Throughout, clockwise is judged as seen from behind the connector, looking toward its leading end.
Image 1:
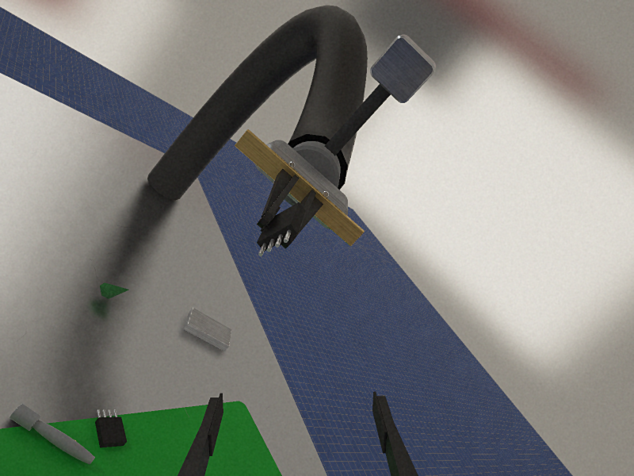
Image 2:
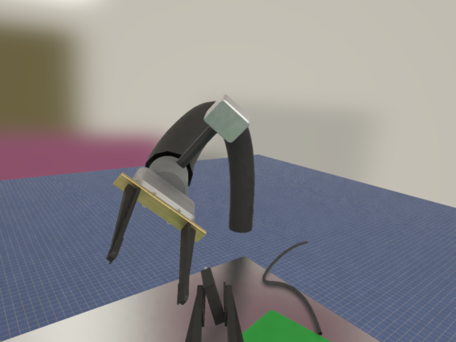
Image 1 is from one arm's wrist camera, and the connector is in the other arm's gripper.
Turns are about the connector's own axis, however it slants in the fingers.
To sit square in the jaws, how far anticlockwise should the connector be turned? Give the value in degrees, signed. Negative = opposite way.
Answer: -17.1
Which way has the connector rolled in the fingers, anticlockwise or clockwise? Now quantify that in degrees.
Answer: anticlockwise, 17.1°
